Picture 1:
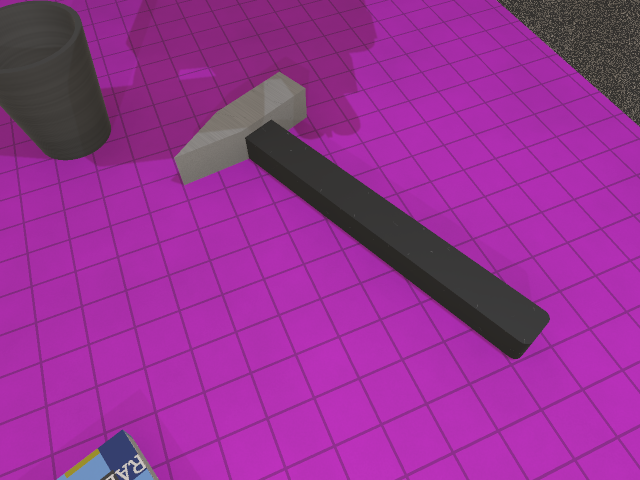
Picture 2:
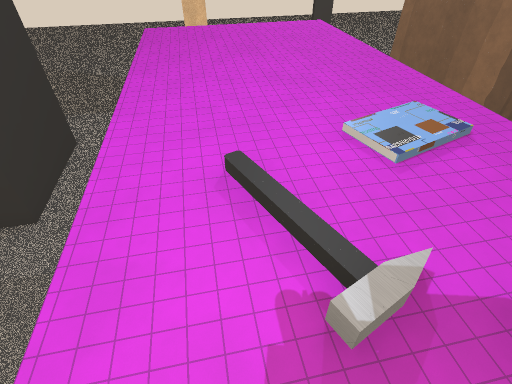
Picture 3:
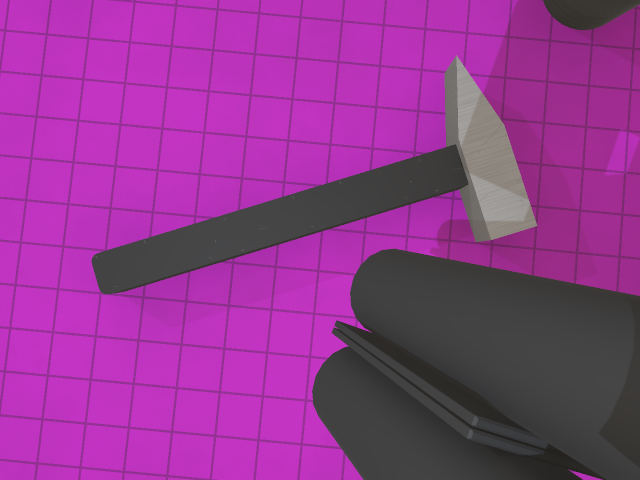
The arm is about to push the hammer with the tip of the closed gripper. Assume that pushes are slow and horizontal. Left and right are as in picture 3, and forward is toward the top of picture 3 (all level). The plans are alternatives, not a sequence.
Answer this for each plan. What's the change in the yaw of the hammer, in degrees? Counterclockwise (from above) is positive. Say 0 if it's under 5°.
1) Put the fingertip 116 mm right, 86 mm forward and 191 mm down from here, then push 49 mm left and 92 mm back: -32
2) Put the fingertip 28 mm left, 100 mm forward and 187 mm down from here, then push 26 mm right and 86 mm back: 32
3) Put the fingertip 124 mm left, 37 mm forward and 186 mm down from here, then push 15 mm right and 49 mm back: 14
